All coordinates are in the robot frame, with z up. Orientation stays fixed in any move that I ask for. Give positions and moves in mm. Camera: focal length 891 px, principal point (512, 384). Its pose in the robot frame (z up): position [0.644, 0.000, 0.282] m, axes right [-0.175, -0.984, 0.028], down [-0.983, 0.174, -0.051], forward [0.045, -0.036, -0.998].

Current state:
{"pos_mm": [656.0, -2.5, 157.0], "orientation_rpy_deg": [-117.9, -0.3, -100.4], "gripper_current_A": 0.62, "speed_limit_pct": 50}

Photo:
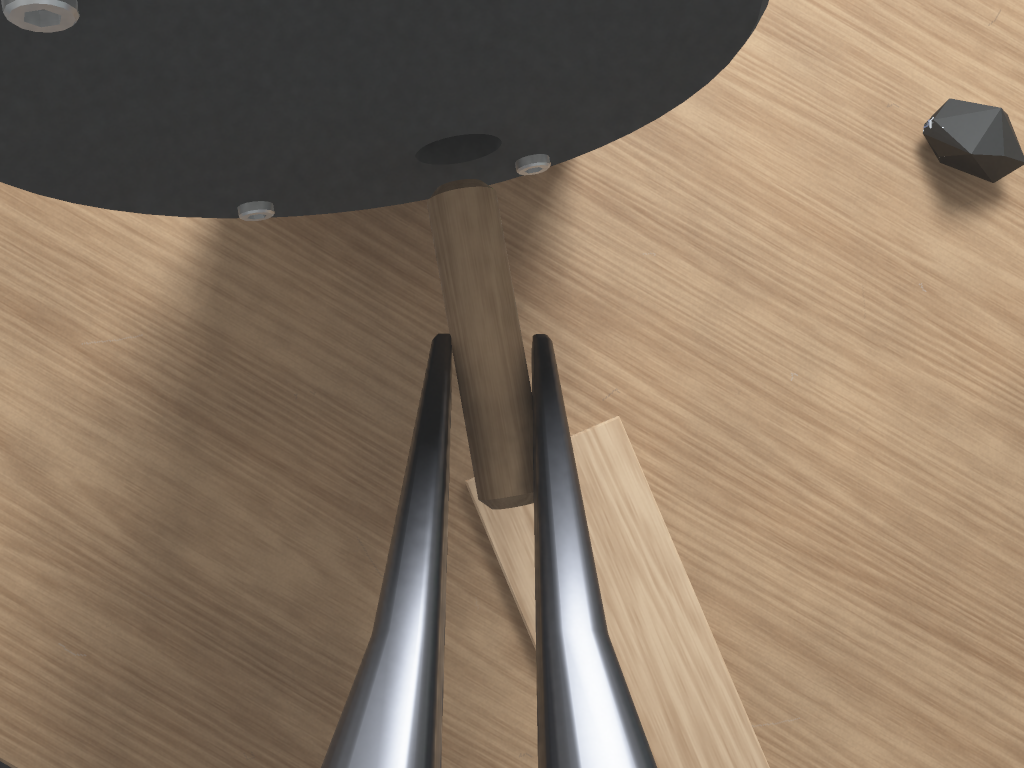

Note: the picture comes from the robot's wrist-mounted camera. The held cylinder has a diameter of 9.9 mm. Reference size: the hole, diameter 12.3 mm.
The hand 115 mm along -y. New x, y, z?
[656.0, -117.5, 157.0]

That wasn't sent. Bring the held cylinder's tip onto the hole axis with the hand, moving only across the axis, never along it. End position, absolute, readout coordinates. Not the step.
[656.0, -3.3, 157.0]

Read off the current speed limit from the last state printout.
50%
